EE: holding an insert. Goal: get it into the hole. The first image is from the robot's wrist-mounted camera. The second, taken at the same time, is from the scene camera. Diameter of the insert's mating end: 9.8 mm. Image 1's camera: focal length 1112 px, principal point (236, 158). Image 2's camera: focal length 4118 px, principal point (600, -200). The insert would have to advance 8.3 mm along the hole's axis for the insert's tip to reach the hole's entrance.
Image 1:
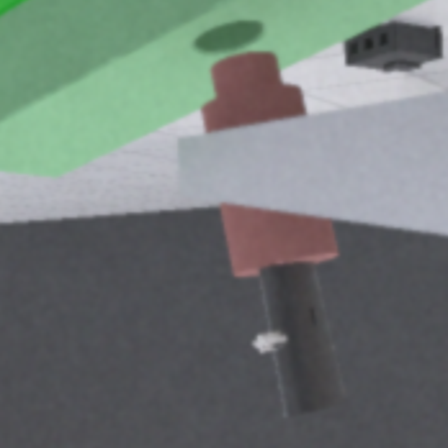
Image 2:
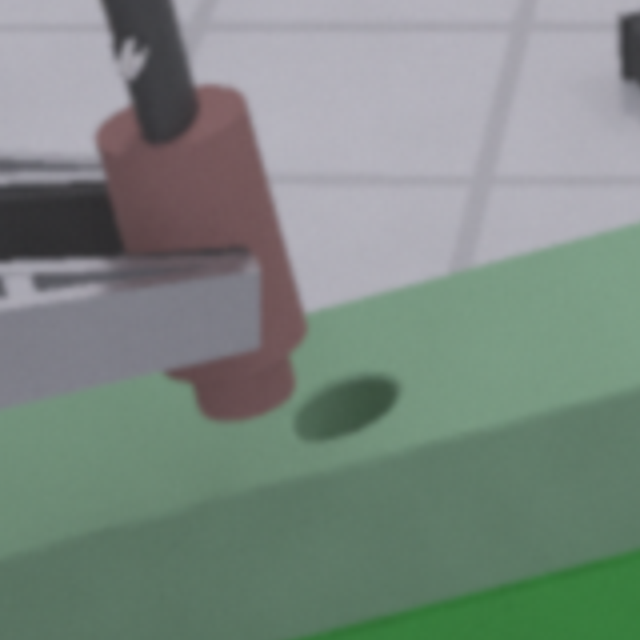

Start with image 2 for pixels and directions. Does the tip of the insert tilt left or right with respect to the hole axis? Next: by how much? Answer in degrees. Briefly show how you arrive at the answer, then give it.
Tip at (248, 397)
30 mm back along its center line: (170, 118)
If it were straight, that would be at (140, 131)
The difference has a component of 32.0 px right
At about 10.76 px/mm, that's 32.0 / 10.76 = 3.0 mm
Its rear end leans asin(3.0 / 30) = 6° that way, so its tip points left
=> 6° left
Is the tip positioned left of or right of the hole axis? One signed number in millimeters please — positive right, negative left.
-8.3
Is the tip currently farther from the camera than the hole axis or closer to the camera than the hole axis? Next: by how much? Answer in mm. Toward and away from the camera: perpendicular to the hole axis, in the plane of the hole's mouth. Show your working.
Image 2: tip at (248, 397), hole at (343, 406)
Image 1: tip at (243, 61), hole at (229, 38)
Let g be the gap along the axis, d the offset away from image 2's camera, and s the offset to the right in image 2
s ≈ -8.3 mm
In image 2 it looks 4.2 mm out along the axis: 0.89 g + 0.46 d + 0.01 s = 4.2
In image 1 it looks 1.0 mm across the axis (right is positive): 0.71 d - 0.7 s = 1.0
Solving: g = 8.3 mm, d = -6.8 mm
=> 6.8 mm closer
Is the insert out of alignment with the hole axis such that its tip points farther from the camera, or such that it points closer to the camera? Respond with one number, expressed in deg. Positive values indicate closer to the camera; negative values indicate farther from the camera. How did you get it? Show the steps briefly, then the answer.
If it were straight, the insert would be seen about 63° from end-on
It's seen about 64° from end-on
Its rear end leans 64 - 63 = 1° farther from the camera, so its tip points closer to the camera
=> 1
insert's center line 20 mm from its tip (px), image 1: (271, 196)
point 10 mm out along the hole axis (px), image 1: (245, 97)
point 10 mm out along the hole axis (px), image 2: (310, 321)
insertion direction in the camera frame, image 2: [0.31, 0.88, 0.36]
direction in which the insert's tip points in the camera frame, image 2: [0.22, 0.92, 0.32]
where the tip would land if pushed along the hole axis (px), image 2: (277, 468)
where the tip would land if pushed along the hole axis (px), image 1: (229, 10)
